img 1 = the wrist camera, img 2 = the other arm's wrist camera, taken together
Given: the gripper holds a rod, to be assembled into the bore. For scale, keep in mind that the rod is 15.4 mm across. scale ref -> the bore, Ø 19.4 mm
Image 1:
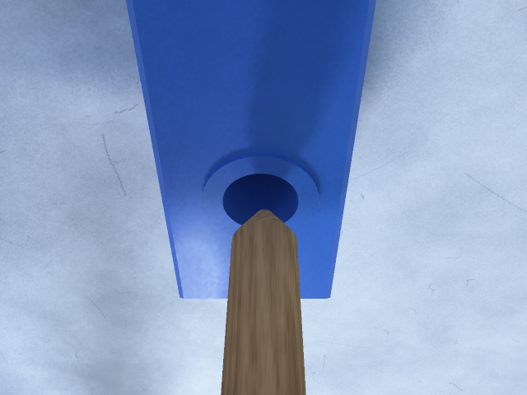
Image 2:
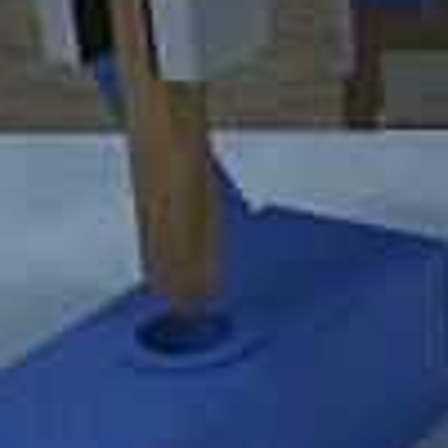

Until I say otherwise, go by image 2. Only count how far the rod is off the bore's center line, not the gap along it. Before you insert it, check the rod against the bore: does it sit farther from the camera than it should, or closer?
Closer

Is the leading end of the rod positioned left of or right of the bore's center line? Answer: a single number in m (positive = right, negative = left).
+0.0008

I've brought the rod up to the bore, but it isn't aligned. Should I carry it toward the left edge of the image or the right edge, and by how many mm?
The left edge, 0.8 mm
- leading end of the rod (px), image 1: (264, 215)
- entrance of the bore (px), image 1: (260, 202)
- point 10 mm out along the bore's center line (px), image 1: (260, 231)
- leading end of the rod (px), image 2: (187, 311)
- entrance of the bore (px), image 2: (185, 331)
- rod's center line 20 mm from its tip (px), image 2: (177, 215)
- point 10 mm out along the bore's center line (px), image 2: (180, 284)
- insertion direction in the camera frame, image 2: [0.06, 0.91, 0.40]
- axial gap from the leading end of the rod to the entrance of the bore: 0.0046 m
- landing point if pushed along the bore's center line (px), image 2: (190, 332)
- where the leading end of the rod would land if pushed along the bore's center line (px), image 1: (264, 202)

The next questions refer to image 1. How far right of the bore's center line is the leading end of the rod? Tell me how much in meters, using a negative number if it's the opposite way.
+0.0010

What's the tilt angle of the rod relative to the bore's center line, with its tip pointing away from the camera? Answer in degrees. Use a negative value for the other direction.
0
